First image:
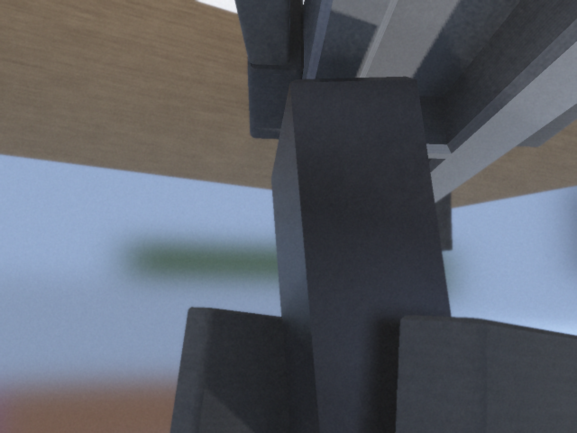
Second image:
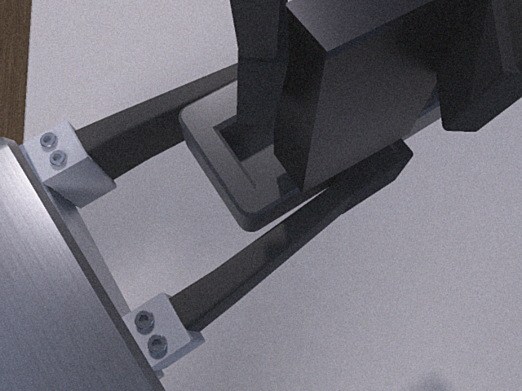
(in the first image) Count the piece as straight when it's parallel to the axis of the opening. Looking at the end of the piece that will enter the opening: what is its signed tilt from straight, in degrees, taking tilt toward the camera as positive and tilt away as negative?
2.3°
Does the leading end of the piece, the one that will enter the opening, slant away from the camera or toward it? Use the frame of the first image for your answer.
toward
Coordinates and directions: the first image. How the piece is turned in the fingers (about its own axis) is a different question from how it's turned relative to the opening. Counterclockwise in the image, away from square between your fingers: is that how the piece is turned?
Yes
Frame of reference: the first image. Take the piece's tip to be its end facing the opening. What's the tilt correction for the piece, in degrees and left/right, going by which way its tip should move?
4.5° right
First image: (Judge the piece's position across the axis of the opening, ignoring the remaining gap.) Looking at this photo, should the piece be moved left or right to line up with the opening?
It should be moved right.
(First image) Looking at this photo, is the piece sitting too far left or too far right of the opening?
It's sitting too far left.
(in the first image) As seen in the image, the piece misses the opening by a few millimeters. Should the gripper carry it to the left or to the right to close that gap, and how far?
To the right, 18 mm
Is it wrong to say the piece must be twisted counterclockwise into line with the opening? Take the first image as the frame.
No
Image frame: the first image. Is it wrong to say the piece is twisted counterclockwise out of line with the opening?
Yes
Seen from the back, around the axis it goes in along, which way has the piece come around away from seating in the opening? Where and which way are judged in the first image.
Clockwise
